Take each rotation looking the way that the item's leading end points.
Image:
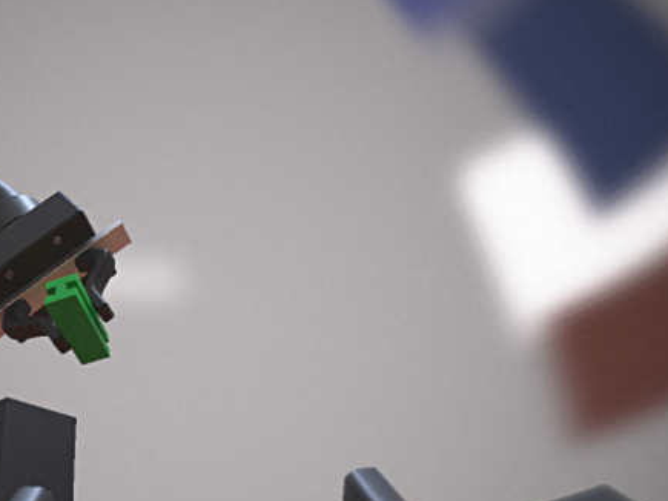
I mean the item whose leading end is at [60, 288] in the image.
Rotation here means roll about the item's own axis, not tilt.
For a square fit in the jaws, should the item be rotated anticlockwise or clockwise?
Clockwise
